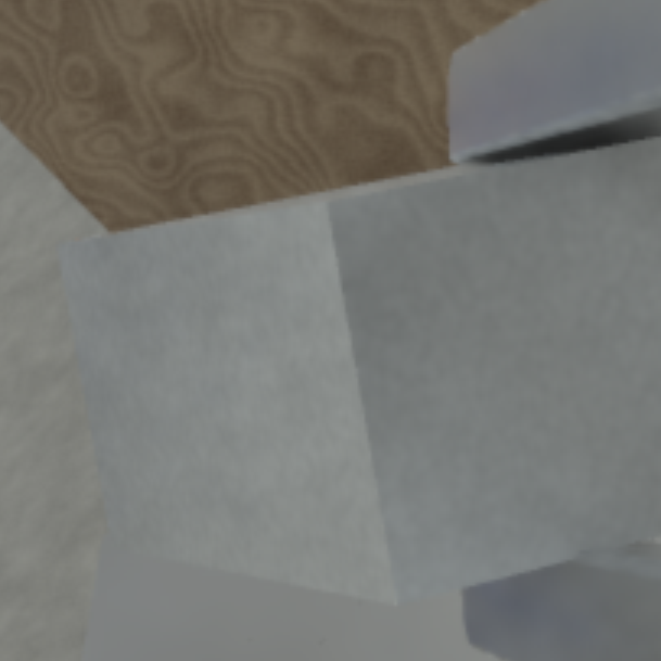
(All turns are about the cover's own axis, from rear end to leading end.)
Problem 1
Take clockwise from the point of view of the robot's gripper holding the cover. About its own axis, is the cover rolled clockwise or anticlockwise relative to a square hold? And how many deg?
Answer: anticlockwise, 10°
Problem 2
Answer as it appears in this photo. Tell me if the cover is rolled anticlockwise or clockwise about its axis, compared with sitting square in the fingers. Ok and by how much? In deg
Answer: anticlockwise, 10°
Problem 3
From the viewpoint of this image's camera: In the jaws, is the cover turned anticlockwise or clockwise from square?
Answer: anticlockwise
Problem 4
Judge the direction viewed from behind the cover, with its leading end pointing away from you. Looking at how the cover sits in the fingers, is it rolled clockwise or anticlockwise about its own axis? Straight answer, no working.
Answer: anticlockwise
